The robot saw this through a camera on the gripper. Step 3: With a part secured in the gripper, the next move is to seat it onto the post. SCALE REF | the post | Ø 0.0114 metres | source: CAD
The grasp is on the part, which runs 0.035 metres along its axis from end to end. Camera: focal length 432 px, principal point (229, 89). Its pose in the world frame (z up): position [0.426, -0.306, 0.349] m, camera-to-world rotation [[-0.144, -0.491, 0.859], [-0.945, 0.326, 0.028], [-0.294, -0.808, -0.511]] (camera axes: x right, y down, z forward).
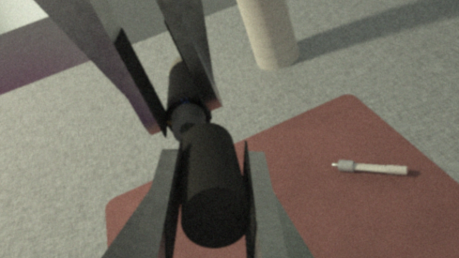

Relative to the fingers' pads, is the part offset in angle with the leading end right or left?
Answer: left
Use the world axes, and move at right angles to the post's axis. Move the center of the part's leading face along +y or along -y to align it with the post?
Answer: +y
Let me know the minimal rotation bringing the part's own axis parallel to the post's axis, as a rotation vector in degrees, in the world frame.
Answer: [0, -3, -1]
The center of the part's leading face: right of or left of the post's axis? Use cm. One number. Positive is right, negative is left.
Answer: 0.52
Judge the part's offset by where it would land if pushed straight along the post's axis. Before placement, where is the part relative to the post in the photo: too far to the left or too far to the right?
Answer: It's too far to the right.
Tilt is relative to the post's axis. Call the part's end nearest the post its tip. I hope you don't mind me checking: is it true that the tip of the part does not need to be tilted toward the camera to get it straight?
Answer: No
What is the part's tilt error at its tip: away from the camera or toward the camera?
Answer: The tip is off by 3.5° away from the camera.
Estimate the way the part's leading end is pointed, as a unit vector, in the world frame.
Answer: [0.98, 0.02, -0.20]
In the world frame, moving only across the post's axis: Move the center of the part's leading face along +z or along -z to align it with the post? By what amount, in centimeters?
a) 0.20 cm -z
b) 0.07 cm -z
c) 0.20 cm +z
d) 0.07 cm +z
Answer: c
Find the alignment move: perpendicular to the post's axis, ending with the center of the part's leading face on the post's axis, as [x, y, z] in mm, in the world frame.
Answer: [0.3, 4.8, 2.0]
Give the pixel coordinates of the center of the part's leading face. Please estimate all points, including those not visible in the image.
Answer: (207, 146)
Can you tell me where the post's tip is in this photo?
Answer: (189, 138)
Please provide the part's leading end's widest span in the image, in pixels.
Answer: 53 px
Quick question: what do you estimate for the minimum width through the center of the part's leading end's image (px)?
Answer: 48 px
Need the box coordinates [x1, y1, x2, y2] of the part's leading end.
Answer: [180, 122, 233, 170]
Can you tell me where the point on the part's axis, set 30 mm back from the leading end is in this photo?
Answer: (214, 204)
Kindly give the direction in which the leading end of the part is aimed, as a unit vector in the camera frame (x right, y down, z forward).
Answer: [-0.11, -0.32, 0.94]
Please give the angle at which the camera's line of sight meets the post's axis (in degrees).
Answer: 28.5°
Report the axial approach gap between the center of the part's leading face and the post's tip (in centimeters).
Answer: 0.48 cm
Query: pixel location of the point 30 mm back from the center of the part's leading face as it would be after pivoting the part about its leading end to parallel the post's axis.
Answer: (214, 211)
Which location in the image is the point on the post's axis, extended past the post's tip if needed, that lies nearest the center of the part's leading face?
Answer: (189, 146)
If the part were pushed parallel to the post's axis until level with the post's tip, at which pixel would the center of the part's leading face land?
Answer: (206, 138)
